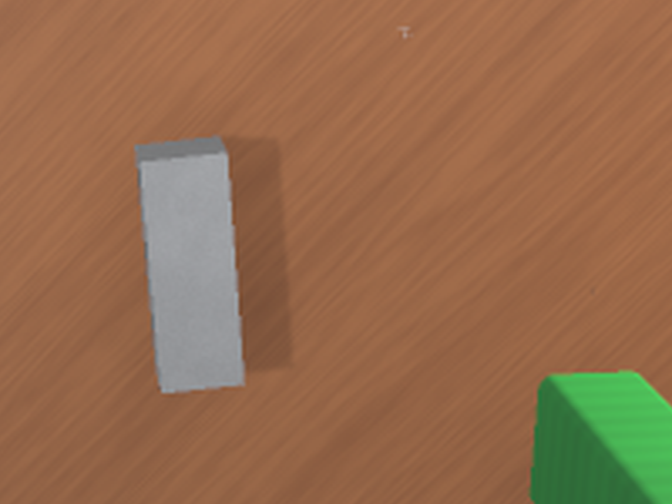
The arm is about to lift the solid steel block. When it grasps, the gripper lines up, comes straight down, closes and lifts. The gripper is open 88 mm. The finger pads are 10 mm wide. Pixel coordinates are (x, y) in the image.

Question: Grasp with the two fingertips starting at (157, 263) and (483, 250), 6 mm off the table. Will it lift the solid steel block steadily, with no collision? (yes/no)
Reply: no
